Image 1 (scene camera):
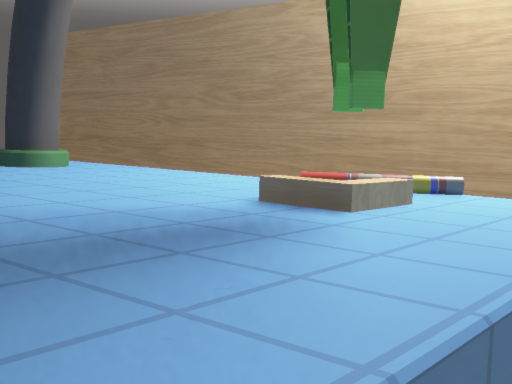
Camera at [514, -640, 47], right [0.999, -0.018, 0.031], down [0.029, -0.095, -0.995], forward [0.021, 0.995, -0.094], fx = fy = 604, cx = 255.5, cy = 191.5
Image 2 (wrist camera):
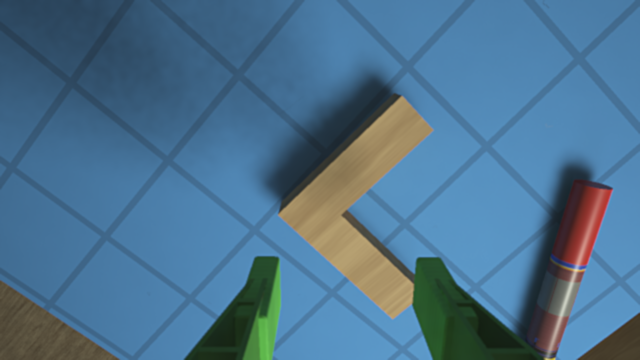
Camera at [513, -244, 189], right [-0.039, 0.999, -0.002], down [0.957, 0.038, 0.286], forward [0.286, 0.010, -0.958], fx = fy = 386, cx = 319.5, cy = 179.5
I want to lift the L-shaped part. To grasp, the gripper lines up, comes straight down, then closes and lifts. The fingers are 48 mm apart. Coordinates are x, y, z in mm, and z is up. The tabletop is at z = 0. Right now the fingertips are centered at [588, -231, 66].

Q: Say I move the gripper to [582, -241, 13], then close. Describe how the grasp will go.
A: It's held firmly, and lifts cleanly.
